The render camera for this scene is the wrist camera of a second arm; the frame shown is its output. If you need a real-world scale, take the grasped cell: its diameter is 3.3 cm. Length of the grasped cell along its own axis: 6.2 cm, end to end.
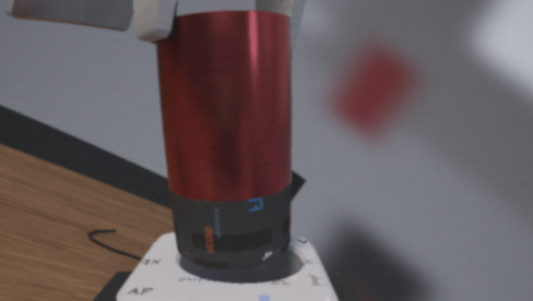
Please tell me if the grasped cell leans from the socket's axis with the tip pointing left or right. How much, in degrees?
3.5° right
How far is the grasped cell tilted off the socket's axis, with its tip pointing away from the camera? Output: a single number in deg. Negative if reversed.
+8.8
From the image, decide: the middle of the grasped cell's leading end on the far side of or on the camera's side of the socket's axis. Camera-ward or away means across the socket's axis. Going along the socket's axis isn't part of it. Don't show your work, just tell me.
Far side
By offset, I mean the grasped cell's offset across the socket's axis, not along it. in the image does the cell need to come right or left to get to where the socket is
right
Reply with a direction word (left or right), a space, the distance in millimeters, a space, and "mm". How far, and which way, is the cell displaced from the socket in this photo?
left 2.3 mm
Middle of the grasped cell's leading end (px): [233, 240]
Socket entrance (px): [241, 256]
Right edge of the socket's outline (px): [302, 257]
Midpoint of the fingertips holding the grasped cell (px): [222, 54]
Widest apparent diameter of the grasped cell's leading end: 114 px
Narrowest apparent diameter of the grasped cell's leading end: 52 px
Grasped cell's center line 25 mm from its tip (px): [228, 156]
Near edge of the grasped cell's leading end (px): [232, 270]
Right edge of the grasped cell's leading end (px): [289, 238]
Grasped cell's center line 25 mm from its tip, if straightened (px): [234, 153]
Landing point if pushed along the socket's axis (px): [233, 253]
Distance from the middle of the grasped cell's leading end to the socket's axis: 2.9 mm
